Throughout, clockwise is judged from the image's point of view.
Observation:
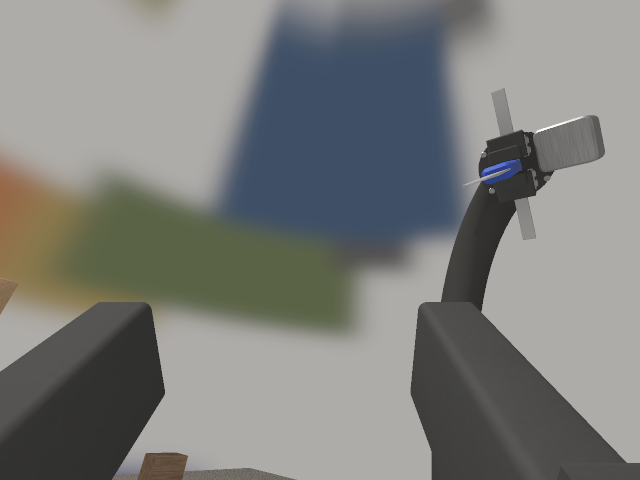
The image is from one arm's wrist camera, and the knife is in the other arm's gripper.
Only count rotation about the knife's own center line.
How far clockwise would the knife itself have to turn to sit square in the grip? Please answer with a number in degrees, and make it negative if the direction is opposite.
5
